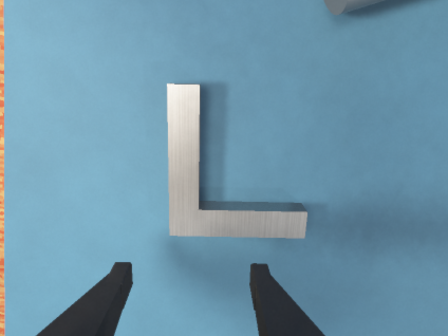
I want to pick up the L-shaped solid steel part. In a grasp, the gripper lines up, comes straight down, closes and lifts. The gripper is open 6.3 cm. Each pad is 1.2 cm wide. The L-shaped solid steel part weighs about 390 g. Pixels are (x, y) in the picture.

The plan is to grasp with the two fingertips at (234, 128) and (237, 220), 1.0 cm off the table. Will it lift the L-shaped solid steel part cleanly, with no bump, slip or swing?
No.
